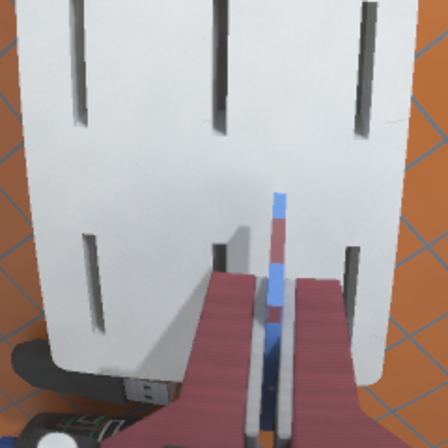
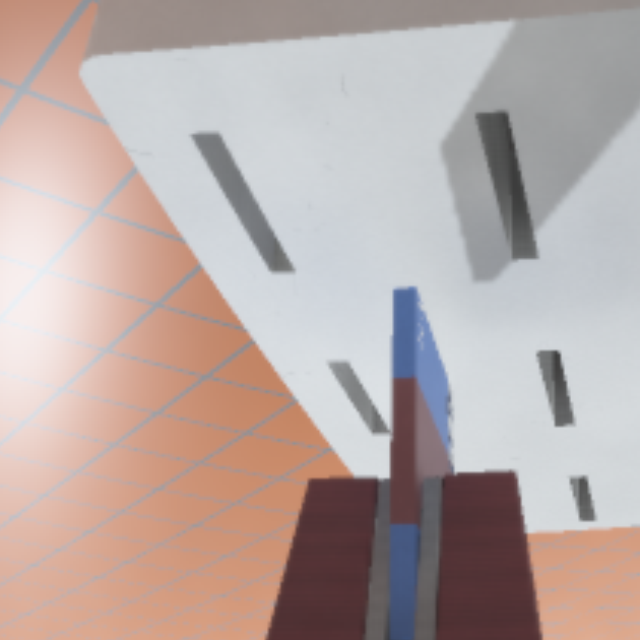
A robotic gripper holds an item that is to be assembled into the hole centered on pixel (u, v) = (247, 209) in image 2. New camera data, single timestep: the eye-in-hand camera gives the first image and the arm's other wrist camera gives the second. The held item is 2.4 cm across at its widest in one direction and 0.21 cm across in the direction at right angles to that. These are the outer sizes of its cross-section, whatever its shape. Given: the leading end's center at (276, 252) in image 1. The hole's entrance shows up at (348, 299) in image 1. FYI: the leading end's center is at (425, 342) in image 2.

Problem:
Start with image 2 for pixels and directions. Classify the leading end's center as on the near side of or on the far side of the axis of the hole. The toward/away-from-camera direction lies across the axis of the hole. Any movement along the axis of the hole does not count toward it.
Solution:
Far side

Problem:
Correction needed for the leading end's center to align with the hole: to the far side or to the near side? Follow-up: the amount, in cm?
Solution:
1.06 cm to the near side

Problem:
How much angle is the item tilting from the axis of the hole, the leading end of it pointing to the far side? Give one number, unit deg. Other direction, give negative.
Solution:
0.4

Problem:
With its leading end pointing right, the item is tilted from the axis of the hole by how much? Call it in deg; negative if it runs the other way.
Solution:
-1.5

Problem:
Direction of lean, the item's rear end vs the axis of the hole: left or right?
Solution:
Right

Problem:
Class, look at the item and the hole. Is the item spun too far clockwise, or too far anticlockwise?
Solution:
clockwise

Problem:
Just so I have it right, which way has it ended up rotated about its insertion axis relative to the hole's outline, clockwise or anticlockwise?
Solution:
Clockwise
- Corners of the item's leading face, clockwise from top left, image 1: (273, 191), (286, 192), (278, 307), (266, 306)
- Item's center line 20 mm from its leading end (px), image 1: (272, 321)
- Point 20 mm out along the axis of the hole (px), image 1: (359, 365)
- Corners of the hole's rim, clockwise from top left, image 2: (189, 133), (218, 132), (296, 272), (271, 272)
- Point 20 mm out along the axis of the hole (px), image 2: (220, 408)
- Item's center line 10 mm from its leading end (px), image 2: (425, 437)
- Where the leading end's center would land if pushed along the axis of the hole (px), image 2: (427, 279)
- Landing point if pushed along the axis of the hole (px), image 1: (275, 232)

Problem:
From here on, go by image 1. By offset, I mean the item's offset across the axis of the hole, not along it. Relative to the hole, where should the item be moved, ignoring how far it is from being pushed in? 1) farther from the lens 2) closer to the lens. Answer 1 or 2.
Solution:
1

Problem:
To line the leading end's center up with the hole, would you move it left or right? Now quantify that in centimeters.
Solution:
1.23 cm right

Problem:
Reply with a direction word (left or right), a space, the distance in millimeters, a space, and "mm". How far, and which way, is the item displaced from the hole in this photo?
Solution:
left 12.3 mm
